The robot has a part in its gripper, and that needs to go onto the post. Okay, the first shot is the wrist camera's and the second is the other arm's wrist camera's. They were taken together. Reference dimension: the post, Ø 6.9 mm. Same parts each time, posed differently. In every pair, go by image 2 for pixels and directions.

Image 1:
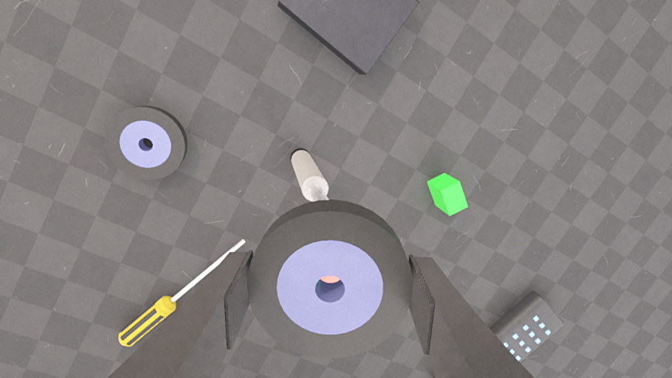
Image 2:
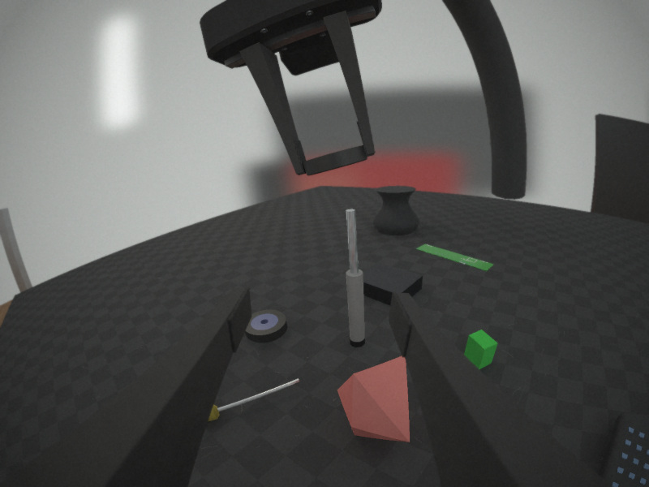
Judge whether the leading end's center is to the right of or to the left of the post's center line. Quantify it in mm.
Left, 7.3 mm

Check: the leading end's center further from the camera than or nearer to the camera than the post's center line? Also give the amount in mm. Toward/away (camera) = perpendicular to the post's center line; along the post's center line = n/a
Further, 1.3 mm

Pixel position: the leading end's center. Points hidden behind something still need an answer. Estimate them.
(337,167)

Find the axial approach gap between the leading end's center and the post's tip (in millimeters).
32.9 mm

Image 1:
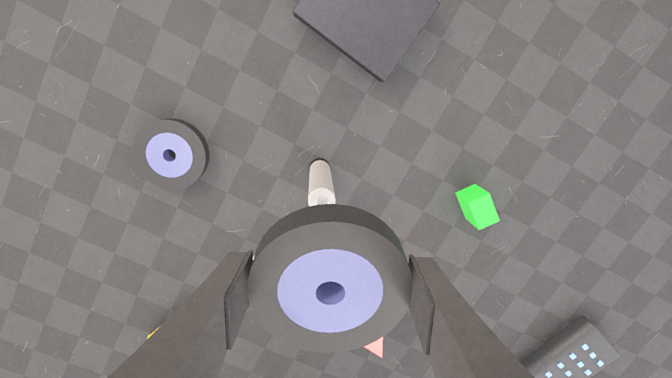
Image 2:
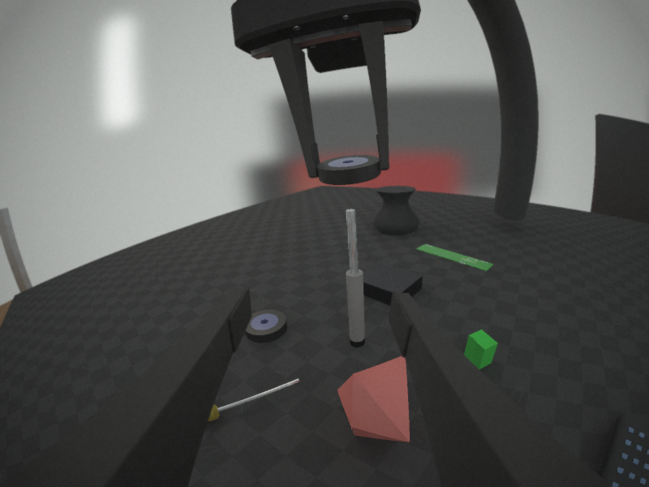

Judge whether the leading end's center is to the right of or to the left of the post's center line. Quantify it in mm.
Right, 1.4 mm

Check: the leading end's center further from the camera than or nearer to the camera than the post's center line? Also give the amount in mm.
Further, 3.1 mm

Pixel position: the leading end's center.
(349,175)

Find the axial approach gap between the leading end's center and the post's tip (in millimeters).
25.8 mm
